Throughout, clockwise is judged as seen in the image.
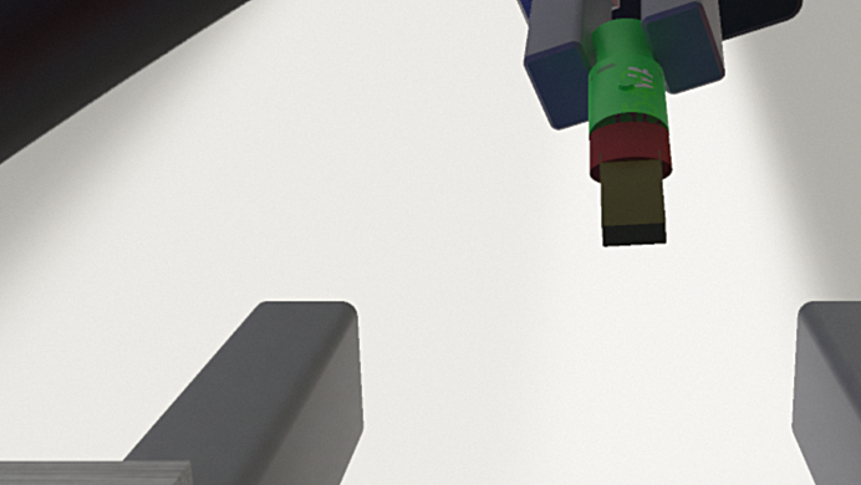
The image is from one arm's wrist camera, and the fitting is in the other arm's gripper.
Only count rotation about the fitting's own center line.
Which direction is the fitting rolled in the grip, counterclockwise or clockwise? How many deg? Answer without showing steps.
clockwise, 17°
